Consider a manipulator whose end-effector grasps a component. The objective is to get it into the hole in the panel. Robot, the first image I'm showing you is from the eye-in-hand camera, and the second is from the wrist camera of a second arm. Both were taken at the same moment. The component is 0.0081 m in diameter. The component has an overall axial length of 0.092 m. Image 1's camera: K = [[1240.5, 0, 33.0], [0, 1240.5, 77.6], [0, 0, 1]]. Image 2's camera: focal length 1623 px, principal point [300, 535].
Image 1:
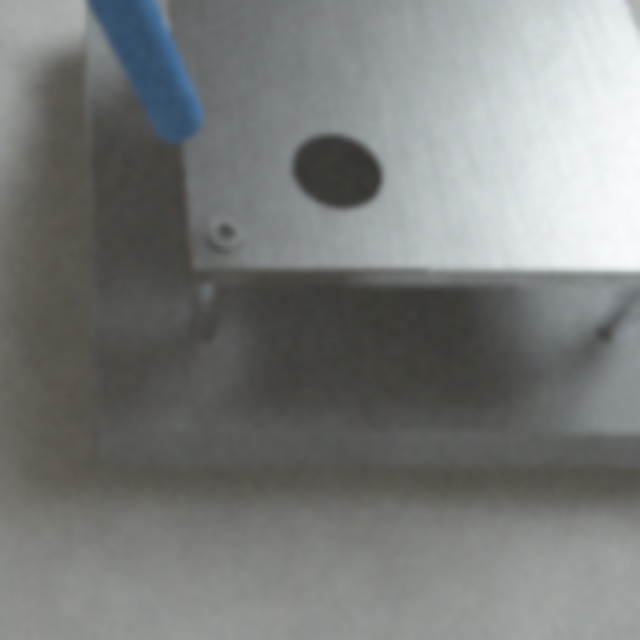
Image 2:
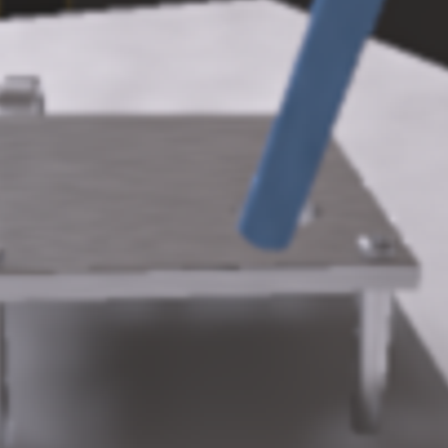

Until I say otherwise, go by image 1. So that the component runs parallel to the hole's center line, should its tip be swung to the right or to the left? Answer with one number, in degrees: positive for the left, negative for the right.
12
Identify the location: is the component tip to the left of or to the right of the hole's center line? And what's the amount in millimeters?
25.9 mm left
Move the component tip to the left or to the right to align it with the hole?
right
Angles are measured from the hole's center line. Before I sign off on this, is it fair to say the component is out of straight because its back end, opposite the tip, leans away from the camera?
No
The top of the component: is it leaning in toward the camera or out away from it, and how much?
In toward the camera, 17 degrees
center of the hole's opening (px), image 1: [337, 170]
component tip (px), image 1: [177, 118]
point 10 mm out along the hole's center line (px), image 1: [350, 134]
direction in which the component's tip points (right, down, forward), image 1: [0.28, 0.40, 0.87]
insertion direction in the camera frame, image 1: [0.00, 0.61, 0.79]
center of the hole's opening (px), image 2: [276, 210]
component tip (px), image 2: [264, 234]
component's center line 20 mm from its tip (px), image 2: [307, 115]
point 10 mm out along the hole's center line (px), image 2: [278, 148]
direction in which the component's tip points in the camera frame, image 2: [-0.30, 0.68, 0.67]
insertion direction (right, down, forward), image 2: [-0.05, 0.86, 0.50]
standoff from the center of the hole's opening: 5.3 mm
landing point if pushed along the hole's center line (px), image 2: [263, 268]
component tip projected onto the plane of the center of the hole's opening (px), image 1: [174, 137]
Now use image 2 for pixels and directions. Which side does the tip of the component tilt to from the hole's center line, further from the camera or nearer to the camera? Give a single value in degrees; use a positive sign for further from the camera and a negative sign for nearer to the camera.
14
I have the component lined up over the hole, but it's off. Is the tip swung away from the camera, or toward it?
Away from the camera.
